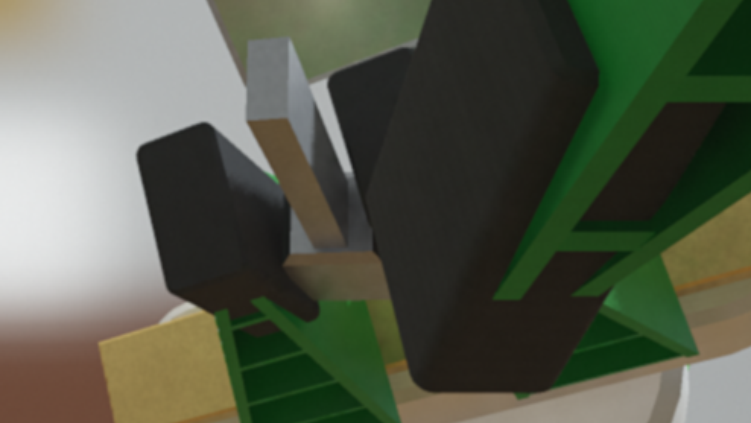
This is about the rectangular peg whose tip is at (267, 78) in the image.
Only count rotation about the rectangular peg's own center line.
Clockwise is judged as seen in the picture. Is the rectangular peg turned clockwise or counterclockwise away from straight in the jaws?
Clockwise
